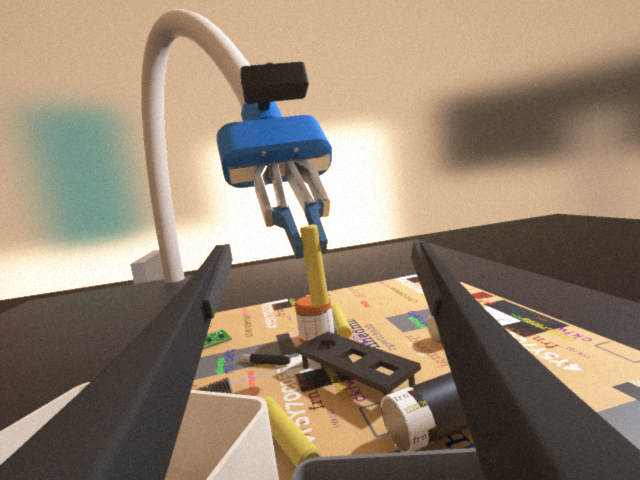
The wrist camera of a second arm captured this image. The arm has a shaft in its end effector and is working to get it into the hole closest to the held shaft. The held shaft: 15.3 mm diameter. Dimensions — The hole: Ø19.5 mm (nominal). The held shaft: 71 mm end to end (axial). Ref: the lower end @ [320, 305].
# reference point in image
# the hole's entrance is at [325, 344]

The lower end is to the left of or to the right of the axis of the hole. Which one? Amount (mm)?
0.1 mm left
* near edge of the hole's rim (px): [326, 349]
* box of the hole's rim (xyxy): [315, 339, 336, 349]
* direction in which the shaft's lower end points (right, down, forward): [0.15, 0.98, 0.16]
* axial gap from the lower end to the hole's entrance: 37.8 mm
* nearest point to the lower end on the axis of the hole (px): [320, 304]
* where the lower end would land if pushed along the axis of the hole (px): [325, 344]
